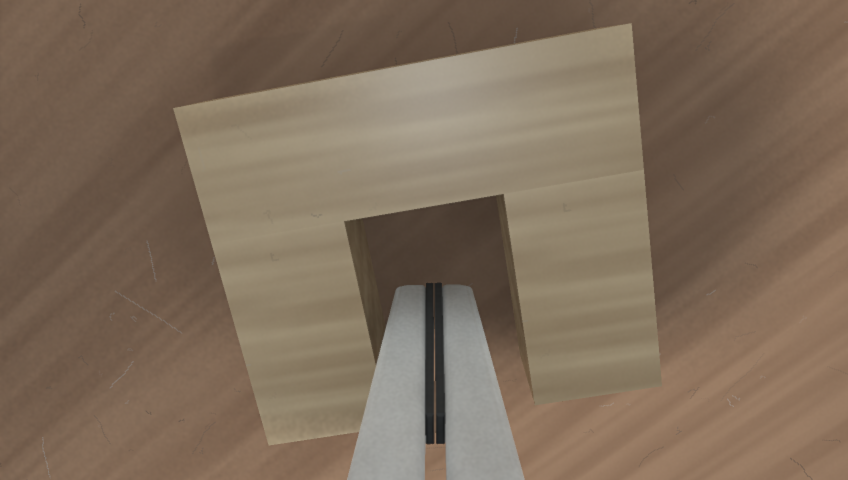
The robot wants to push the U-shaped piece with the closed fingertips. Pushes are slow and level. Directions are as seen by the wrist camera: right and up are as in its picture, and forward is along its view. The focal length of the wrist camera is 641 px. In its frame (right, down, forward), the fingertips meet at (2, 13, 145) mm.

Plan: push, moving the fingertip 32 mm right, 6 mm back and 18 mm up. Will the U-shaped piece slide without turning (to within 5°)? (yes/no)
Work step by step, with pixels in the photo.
The push goes from (434, 296) to (580, 216).
In the photo, it goes mostly right.
The center of mass is at (428, 220). Projected to the push's height, it's at (428, 215).
The push's line passes below the center of mass.
Pushing right, below the center of mass, turns it counterclockwise.
Answer: no

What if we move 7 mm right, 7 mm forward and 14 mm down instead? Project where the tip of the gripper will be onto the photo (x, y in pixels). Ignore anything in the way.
(462, 354)
